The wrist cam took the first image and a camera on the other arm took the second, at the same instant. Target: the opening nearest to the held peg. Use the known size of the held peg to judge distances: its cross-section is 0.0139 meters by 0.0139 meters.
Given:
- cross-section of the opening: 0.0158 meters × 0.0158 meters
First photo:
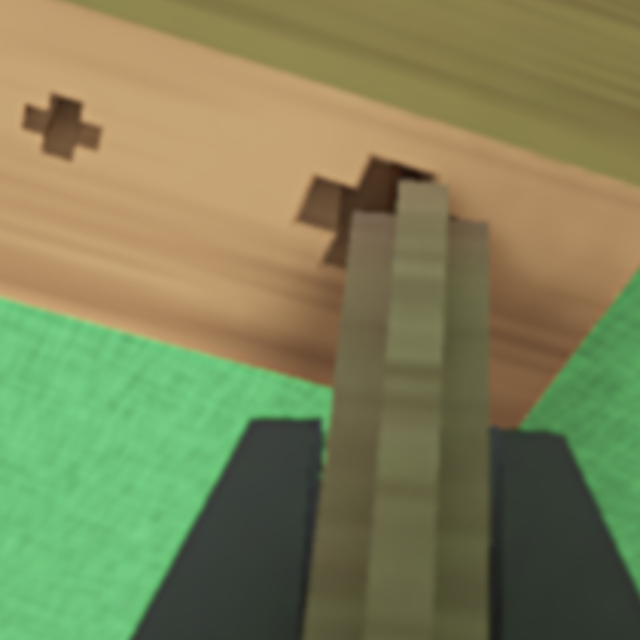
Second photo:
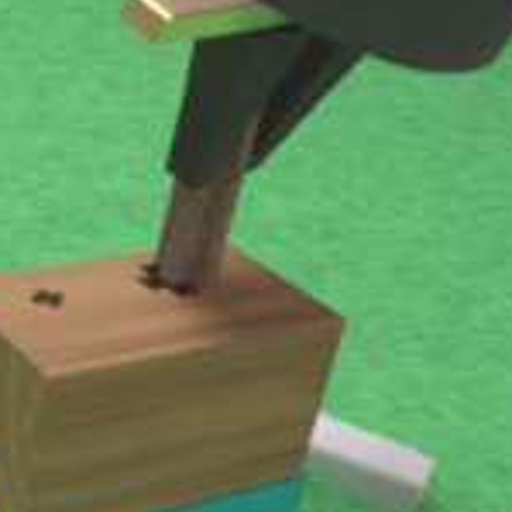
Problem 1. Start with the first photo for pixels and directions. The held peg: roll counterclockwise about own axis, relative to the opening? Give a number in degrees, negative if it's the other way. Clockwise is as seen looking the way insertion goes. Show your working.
Across its leading end, its midline runs from (352, 229) to (486, 238)
Matched to the opening, that would run from (356, 214) to (480, 252)
So it's rolled about 17° counterclockwise
Final answer: 17
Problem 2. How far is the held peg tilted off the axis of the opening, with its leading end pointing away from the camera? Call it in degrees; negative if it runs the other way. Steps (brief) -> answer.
Leading end at (419, 233)
30 mm back along its center line: (404, 470)
If it were straight, that would be at (409, 463)
The difference has a component of 7.5 px away from the camera
At about 6.99 px/mm, that's 7.5 / 6.99 = 1.1 mm
Its rear end leans asin(1.1 / 30) = 2° that way, so its leading end points toward the camera
Final answer: -2
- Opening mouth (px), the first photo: (376, 224)
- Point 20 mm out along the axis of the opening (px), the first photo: (364, 365)
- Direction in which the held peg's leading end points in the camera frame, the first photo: [0.11, -0.76, 0.64]
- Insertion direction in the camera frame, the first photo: [0.10, -0.74, 0.67]
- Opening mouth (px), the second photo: (170, 278)
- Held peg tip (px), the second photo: (184, 272)
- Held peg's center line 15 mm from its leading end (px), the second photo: (199, 214)
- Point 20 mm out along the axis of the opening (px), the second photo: (188, 198)
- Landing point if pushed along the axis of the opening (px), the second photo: (183, 274)
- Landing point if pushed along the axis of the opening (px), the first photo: (419, 231)
